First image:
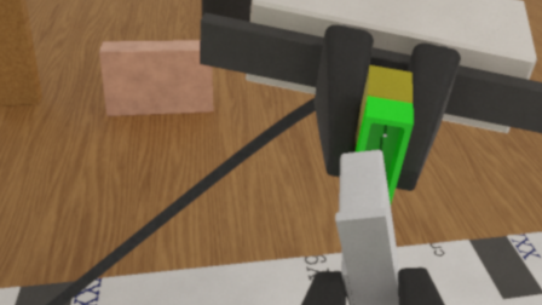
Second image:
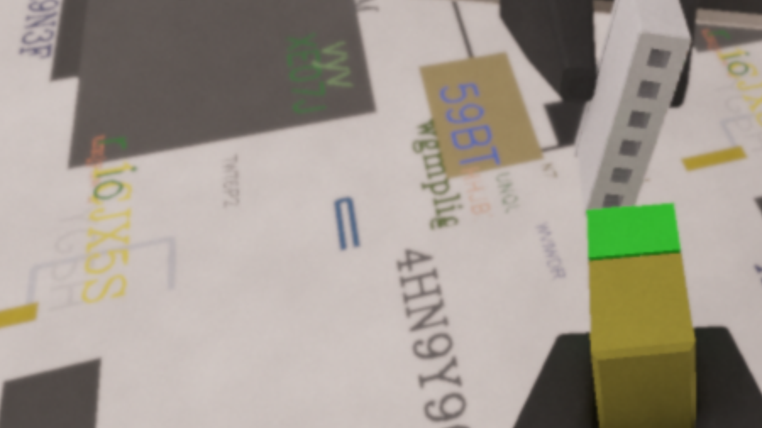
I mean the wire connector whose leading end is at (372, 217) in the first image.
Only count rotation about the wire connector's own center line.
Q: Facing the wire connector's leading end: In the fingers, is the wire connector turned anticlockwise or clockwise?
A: Clockwise
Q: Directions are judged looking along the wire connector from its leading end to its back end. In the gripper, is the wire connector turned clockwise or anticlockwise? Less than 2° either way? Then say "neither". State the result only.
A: Clockwise
